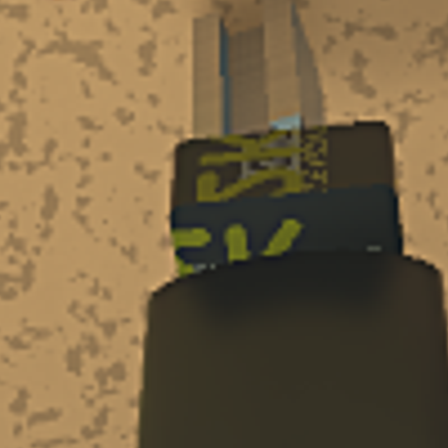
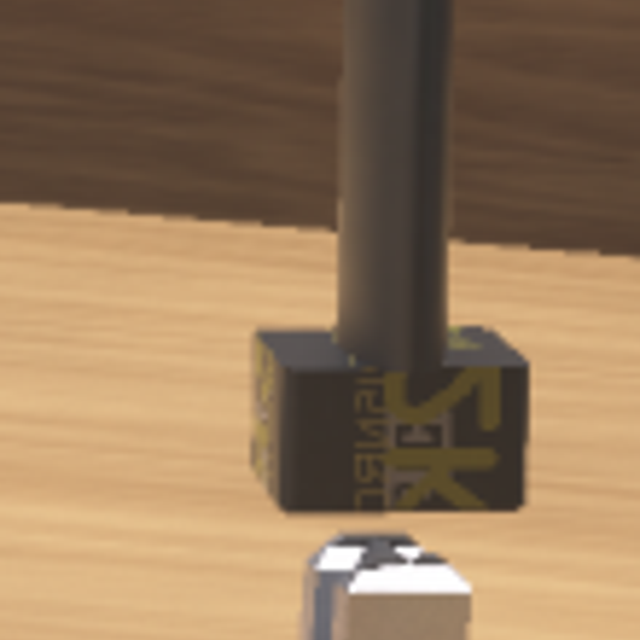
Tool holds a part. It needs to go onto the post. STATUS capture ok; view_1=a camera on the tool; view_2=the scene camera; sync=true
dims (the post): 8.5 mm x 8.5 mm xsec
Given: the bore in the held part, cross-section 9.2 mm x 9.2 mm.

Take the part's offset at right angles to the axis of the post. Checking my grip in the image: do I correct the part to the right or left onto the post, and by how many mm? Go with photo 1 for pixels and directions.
Left, 2 mm

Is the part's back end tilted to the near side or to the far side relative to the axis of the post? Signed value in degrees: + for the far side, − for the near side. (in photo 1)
+3

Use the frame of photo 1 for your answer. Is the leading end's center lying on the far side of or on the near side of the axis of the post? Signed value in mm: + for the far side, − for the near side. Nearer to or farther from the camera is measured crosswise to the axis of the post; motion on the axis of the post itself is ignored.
+1

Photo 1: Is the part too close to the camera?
No.

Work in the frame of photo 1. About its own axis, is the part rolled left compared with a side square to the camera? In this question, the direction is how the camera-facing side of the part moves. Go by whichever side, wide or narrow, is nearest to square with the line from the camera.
Yes

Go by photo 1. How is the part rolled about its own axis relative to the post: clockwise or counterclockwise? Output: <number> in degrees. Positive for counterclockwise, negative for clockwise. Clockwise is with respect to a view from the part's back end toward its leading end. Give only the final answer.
-12
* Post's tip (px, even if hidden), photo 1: [264, 190]
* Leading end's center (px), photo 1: [293, 222]
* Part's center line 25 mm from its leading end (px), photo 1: [295, 419]
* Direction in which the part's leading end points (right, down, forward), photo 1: [0.00, -0.59, 0.81]
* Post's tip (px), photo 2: [390, 546]
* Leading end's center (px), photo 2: [386, 490]
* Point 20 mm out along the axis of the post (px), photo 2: [413, 244]
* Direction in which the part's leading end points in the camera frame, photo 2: [-0.03, 1.00, 0.06]
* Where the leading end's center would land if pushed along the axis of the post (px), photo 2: [381, 552]
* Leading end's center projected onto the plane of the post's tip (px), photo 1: [291, 196]

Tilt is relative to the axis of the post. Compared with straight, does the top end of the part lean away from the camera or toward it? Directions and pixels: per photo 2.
away

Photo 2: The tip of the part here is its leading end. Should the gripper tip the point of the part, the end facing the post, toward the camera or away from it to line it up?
Away from it
